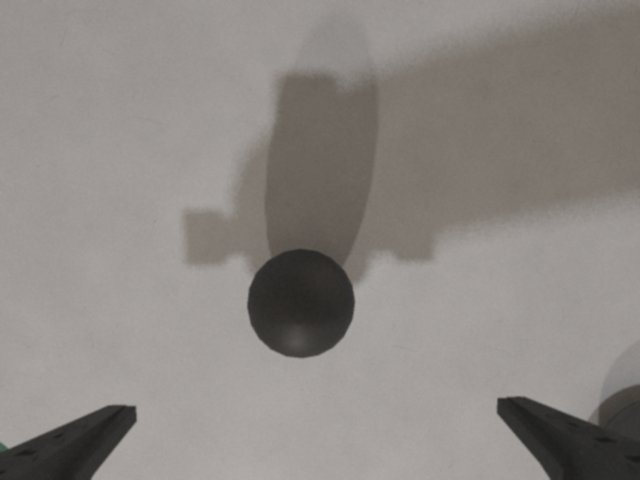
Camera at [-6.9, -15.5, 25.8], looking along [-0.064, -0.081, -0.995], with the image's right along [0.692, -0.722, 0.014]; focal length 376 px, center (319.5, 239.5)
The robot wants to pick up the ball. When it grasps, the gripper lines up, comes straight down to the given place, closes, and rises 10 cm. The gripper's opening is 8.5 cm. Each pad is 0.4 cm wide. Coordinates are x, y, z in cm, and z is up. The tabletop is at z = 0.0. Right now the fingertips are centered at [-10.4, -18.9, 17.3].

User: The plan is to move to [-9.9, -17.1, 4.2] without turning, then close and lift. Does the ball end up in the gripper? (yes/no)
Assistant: no
